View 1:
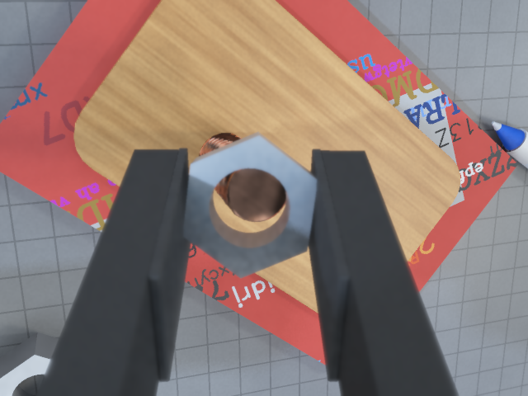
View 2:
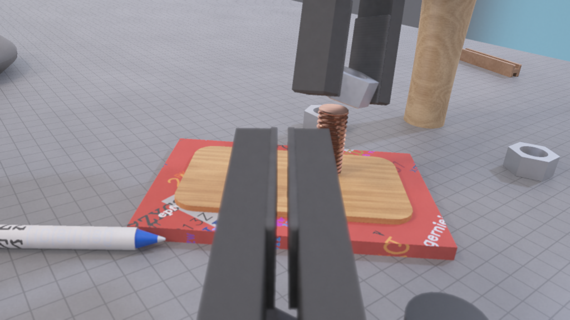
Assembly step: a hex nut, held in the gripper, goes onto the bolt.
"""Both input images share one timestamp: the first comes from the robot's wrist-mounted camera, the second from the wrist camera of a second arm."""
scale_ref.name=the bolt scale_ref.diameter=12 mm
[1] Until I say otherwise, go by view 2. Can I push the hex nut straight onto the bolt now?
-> No. Tilt the hex nut's tail end 16 deg left and 6 deg closer to the camera, pivoting on its leading end. Move the hex nut 2.4 mm left and 1.7 mm closer to the camera. Then slide it straight on.
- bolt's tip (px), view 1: (259, 191)
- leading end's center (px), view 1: (249, 197)
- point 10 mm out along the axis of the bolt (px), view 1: (276, 208)
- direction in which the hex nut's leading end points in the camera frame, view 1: [-0.01, -0.16, 0.99]
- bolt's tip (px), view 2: (333, 108)
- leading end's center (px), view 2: (341, 97)
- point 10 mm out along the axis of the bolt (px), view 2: (336, 83)
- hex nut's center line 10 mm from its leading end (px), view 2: (351, 73)
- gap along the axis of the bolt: 4.2 mm
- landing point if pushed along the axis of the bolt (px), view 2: (340, 107)
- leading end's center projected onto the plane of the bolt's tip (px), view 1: (243, 190)
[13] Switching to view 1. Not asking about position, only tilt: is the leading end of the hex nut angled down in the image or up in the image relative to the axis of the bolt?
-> down
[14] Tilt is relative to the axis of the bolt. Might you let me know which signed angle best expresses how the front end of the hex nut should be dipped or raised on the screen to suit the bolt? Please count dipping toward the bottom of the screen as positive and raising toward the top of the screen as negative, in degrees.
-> -7°
